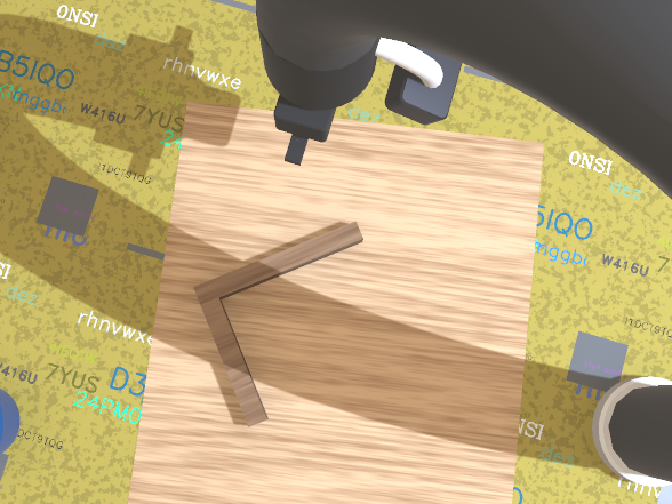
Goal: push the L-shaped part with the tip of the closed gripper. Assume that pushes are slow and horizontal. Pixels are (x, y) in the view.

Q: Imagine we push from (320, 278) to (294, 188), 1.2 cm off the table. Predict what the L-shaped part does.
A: It slides, and turns counterclockwise by about 35° (seen from above).
